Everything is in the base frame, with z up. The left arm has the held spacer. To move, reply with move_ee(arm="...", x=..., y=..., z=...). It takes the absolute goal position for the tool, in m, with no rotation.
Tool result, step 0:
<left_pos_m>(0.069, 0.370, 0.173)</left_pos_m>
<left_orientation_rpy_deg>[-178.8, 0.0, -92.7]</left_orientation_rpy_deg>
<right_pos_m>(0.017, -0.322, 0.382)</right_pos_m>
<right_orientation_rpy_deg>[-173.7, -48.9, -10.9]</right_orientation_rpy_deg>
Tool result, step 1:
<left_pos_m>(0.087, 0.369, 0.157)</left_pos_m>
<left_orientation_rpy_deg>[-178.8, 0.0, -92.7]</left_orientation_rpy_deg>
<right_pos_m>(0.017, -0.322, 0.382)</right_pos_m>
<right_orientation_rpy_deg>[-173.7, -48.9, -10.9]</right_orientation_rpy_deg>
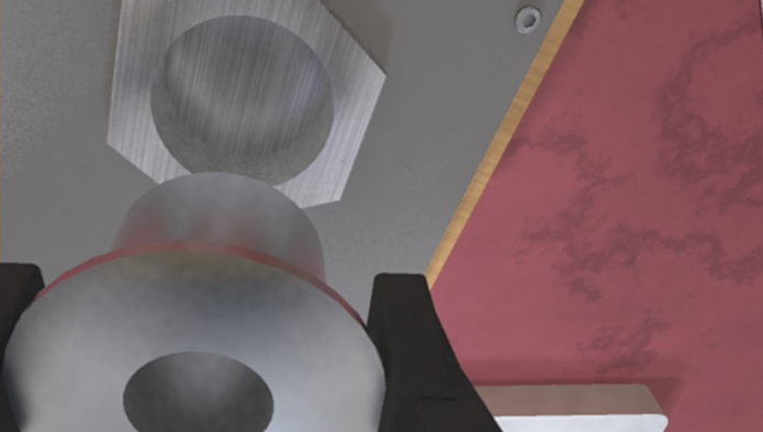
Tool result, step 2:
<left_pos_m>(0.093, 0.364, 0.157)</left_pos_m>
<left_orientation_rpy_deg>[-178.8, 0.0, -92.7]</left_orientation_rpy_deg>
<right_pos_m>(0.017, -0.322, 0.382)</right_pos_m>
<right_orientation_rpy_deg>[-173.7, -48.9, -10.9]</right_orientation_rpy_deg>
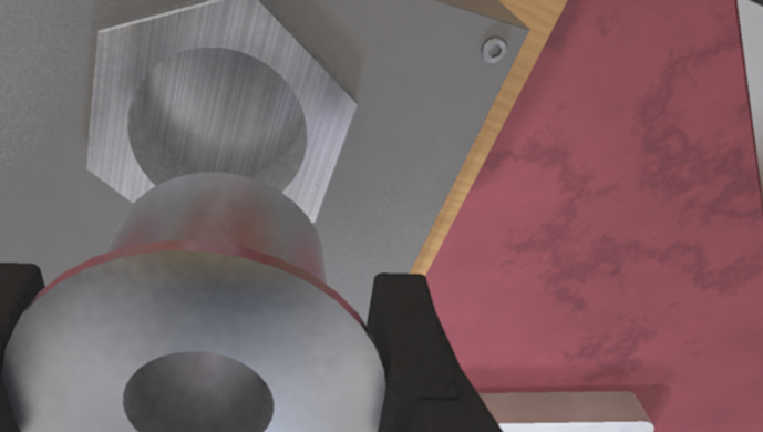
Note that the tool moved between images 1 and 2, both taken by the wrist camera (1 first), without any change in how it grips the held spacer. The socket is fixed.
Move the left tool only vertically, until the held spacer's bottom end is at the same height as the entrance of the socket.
move_ee(arm="left", x=0.093, y=0.364, z=0.122)
